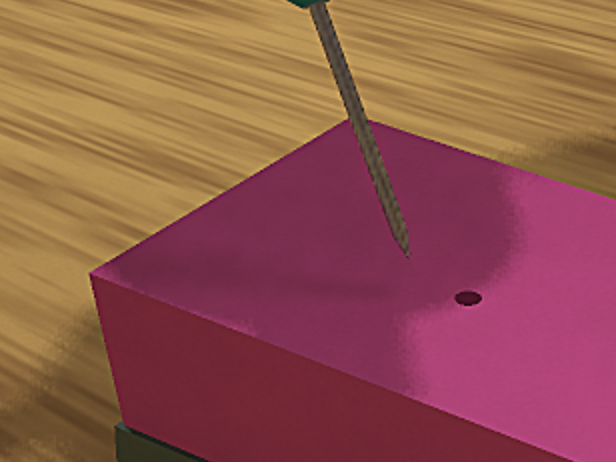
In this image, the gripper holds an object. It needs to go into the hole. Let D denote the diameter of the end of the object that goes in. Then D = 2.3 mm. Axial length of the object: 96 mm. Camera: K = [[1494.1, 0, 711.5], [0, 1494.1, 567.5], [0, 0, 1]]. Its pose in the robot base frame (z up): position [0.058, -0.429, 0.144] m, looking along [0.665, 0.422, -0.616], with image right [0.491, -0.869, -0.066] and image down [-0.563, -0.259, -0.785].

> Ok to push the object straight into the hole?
Not yet. Tilt the object's back end 17 degrees right and 31 degrees towards the camera, pivoting on its tip. Move the object 7.8 mm right and 3.2 mm towards the camera. Then slide it straight in.
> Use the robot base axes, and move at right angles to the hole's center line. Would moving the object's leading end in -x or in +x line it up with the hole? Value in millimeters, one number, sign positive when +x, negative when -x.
2.4
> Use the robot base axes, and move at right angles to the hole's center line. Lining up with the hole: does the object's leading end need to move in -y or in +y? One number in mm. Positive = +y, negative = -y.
-8.0
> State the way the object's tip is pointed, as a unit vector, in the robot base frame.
[-0.20, -0.40, -0.90]
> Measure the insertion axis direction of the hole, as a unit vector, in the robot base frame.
[-0.01, 0.16, -0.99]
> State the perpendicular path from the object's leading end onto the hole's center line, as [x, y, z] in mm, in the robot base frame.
[2.4, -8.0, -1.3]
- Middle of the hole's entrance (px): (468, 298)
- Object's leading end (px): (409, 259)
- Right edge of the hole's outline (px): (481, 298)
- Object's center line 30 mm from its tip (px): (331, 44)
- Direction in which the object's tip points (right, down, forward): [0.31, 0.92, 0.25]
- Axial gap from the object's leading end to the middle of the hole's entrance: 4.6 mm
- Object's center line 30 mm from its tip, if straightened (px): (396, 52)
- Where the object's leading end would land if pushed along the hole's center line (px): (411, 287)
